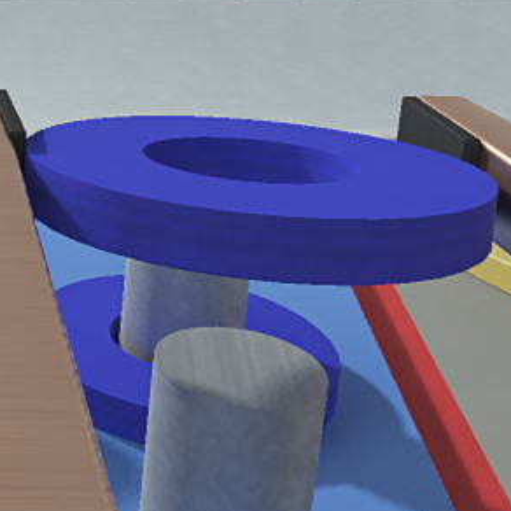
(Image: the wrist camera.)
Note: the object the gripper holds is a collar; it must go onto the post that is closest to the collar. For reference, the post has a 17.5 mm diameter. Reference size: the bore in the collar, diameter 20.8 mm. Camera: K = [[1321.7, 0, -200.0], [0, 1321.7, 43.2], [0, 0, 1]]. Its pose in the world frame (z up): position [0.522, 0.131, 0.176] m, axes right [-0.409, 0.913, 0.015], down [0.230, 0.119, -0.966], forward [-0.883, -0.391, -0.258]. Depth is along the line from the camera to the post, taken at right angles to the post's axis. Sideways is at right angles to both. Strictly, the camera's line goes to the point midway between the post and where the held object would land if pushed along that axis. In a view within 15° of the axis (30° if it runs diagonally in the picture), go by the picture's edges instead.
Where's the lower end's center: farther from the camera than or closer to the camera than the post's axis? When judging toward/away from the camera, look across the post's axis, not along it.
closer
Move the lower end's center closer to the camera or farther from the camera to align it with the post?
farther
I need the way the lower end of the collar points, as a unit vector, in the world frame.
[0.11, 0.04, -0.99]
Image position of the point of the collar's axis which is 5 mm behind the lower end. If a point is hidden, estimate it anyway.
[247, 167]
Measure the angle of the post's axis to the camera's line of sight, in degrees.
63
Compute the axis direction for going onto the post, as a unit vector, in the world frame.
[0.00, 0.00, -1.00]
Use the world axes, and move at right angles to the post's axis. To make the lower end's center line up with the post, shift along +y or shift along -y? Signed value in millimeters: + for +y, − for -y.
1.0
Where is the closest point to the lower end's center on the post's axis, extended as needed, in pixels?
[256, 212]
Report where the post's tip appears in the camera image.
[239, 365]
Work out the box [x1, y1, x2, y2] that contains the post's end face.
[154, 327, 328, 408]
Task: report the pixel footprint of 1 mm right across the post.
10.1
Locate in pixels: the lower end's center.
[244, 215]
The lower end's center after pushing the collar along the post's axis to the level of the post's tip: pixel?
[227, 369]
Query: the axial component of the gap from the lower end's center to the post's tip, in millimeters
17.3
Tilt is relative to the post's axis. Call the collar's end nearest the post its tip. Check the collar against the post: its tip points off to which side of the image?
Right
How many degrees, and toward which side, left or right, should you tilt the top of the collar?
2 degrees, right
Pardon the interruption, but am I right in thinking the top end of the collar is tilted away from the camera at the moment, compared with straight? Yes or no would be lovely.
Yes
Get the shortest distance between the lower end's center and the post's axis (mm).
1.9
